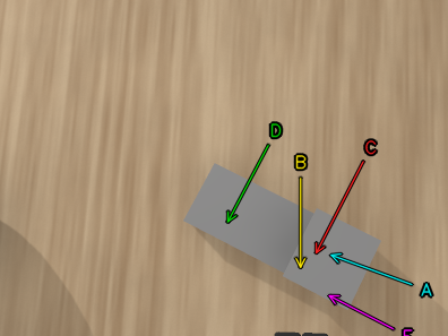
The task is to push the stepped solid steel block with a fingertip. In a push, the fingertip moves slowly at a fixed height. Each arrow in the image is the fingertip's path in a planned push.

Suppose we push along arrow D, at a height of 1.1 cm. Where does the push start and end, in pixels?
From (268, 145) to (227, 221)

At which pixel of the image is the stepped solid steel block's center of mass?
(300, 243)

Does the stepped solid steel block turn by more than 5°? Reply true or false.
true
